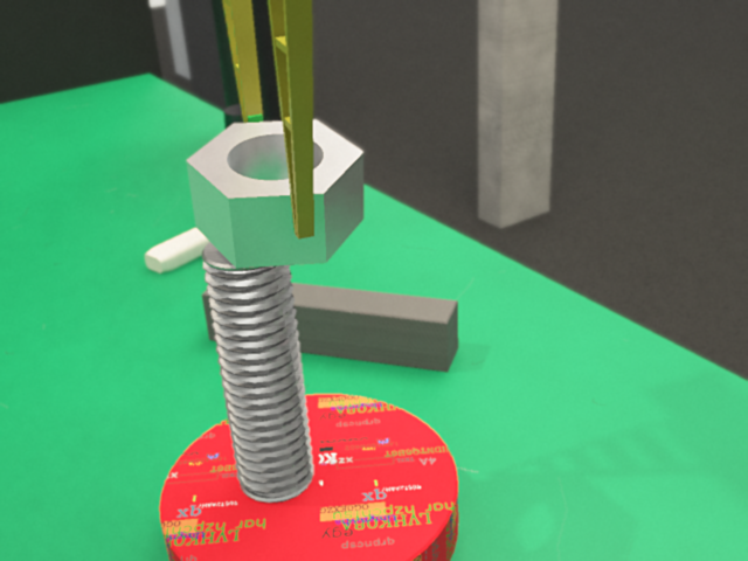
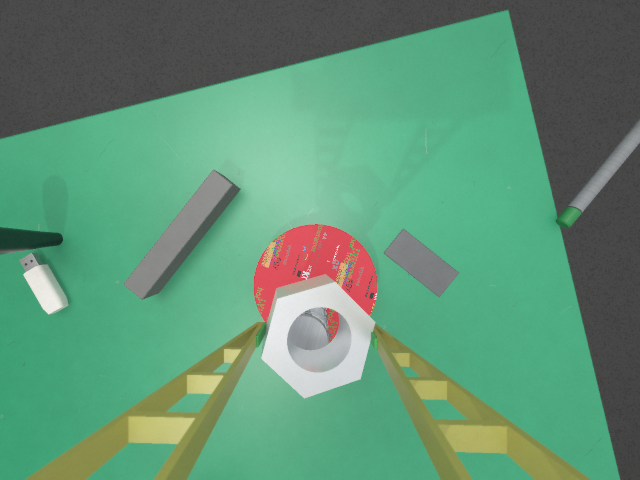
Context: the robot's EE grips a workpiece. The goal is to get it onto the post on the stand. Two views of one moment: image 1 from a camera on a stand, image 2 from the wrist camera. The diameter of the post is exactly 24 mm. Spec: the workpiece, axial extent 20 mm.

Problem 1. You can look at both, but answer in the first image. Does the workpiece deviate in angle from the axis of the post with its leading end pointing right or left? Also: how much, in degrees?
2° left
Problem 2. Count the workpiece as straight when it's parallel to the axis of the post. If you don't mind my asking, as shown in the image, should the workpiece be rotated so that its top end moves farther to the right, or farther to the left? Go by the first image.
Its top end should move 2° farther to the left.
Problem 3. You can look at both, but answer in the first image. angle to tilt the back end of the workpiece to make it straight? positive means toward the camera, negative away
-9°
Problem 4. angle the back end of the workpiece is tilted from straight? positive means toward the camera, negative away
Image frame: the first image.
+9°
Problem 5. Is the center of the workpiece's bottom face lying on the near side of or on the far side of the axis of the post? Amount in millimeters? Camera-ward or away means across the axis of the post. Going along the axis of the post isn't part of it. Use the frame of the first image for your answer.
2.0 mm to the near side
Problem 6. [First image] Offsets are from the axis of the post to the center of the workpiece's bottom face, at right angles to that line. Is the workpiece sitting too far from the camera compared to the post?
No
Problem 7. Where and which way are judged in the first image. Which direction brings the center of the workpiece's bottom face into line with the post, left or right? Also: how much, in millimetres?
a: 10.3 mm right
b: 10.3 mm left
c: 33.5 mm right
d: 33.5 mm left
b
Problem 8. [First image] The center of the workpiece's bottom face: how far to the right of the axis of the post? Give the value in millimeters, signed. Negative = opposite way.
10.3
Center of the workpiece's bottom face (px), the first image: (280, 224)
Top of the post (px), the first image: (244, 246)
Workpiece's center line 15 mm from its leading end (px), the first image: (276, 174)
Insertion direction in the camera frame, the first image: [0.06, 0.88, 0.47]
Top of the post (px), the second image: (304, 339)
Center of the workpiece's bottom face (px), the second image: (312, 322)
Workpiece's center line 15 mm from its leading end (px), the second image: (317, 334)
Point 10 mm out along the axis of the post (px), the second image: (302, 348)
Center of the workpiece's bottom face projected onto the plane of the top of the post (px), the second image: (312, 318)
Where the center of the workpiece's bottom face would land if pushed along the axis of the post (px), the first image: (283, 245)
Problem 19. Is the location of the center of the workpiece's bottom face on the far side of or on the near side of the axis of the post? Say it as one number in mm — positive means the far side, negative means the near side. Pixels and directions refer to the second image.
-10.1
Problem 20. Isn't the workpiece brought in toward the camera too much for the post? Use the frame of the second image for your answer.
Yes
